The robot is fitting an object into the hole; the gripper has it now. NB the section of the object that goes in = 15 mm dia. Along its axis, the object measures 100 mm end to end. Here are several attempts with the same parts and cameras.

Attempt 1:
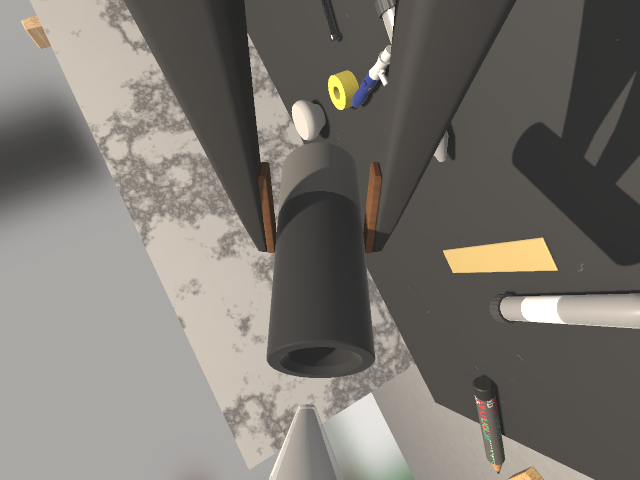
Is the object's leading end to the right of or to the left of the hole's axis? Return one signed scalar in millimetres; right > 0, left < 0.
-3
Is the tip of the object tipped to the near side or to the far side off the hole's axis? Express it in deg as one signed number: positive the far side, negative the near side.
-1
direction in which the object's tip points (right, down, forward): [-0.01, -0.81, 0.58]

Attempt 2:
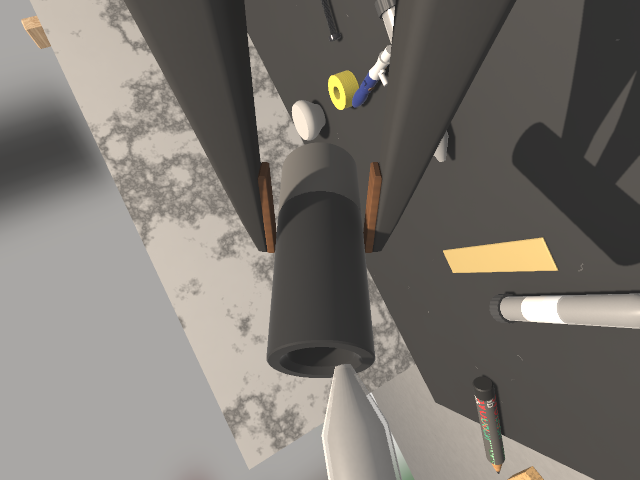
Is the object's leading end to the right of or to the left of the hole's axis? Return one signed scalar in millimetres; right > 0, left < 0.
5
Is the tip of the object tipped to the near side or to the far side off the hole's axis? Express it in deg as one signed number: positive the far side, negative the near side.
-9
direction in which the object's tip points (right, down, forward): [-0.17, -0.87, 0.47]

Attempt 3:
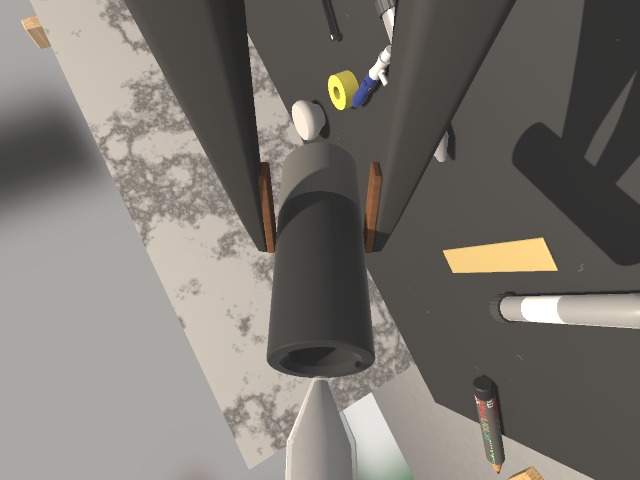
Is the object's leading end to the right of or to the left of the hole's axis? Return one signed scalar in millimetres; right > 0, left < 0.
0
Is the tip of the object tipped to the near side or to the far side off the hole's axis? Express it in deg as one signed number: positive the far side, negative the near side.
0
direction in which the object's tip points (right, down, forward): [-0.01, -0.80, 0.60]

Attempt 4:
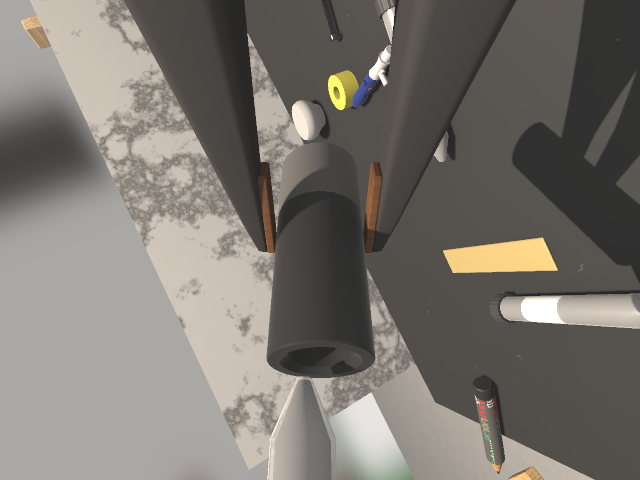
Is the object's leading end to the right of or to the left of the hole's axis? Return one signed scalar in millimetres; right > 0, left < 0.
-4
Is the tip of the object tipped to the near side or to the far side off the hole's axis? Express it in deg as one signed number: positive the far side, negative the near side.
0
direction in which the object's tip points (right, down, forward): [-0.01, -0.80, 0.60]
